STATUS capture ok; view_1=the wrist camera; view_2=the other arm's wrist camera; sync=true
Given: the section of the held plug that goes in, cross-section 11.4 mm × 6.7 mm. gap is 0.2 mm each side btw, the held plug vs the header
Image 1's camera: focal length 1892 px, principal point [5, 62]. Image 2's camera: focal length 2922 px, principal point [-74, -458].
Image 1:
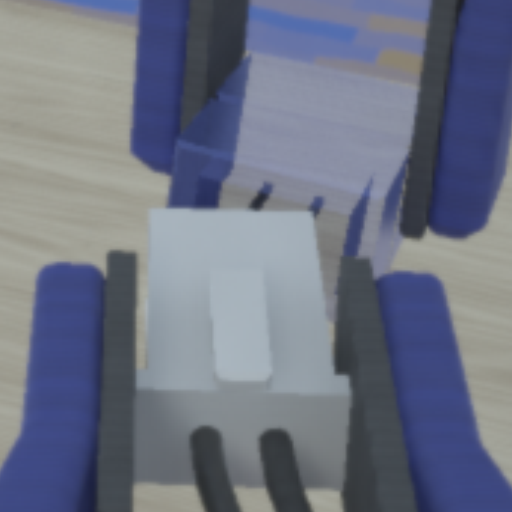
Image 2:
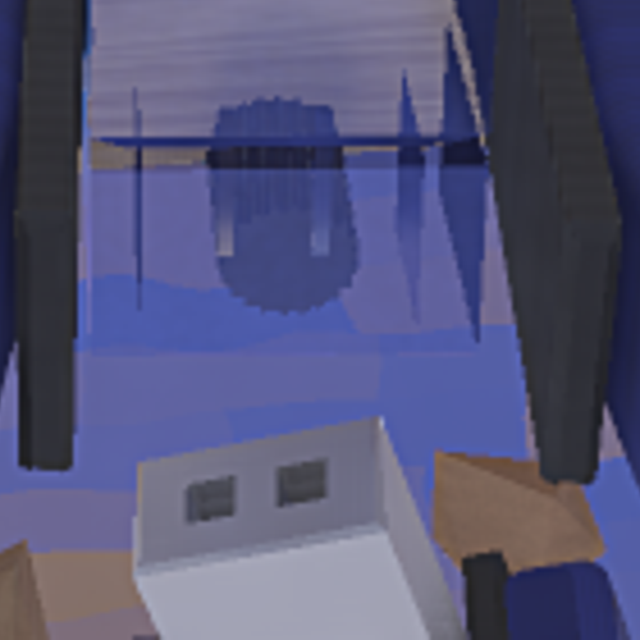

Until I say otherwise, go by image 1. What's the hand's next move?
Swing the held plug's tail end 18° left and 7° up in the image, pivoting on its tip. Twist it 6° clockwise, as seen from its tail end. Move the held plug 3.1 mm down in the image. Then guide it straight in.
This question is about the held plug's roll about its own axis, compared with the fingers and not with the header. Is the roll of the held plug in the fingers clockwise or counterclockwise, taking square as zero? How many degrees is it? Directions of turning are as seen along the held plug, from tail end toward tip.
0°
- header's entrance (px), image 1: [265, 237]
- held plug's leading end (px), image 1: [228, 248]
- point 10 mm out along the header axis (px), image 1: [229, 293]
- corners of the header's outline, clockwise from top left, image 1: [198, 175], [349, 215], [333, 299], [185, 257]
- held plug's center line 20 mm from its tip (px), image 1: [239, 423]
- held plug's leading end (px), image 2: [256, 491]
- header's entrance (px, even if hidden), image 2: [271, 277]
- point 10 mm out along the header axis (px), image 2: [267, 460]
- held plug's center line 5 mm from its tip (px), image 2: [289, 568]
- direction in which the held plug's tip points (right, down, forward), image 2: [-0.35, -0.84, -0.43]
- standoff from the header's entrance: 9.2 mm
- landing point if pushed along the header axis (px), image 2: [259, 320]
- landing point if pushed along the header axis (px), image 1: [262, 198]
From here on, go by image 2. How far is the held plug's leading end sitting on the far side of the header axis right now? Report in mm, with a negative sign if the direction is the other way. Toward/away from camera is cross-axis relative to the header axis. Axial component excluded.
-3.1
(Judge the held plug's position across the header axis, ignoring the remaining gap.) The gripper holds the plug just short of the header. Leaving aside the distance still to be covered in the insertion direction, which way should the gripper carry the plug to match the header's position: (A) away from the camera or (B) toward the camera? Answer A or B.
A
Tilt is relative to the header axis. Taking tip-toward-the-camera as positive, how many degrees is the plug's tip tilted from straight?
7 degrees
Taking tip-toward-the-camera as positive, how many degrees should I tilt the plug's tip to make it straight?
-7 degrees
